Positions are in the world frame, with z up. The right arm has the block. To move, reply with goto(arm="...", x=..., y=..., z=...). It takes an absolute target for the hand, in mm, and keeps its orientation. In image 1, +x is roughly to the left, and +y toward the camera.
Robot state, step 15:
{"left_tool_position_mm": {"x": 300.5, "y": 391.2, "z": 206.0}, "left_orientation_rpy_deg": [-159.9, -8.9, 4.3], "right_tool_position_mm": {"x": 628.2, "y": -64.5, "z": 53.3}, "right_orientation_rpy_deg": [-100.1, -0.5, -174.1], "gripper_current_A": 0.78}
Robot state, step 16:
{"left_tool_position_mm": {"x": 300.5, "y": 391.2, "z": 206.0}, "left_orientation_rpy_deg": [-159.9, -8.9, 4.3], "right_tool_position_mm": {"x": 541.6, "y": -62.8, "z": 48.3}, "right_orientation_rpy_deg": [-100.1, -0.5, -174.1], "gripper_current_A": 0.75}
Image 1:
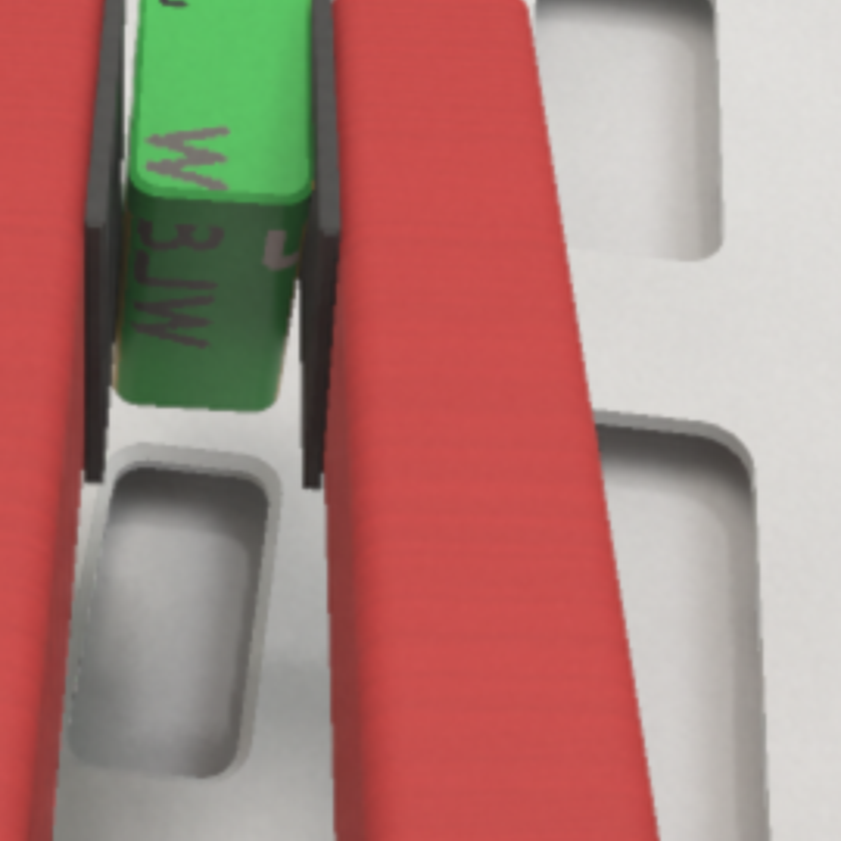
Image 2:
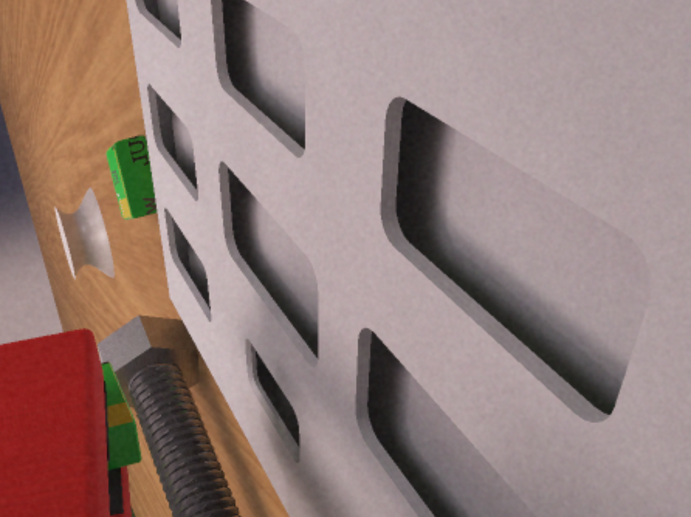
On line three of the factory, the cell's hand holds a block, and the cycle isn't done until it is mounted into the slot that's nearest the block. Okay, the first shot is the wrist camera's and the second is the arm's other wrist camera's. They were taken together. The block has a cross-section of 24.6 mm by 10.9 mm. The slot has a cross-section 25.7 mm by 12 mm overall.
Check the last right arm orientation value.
[-100.1, -0.5, -174.1]
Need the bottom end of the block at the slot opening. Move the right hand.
goto(arm="right", x=541.6, y=-54.1, z=20.3)
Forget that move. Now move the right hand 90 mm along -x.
goto(arm="right", x=451.6, y=-62.8, z=48.3)
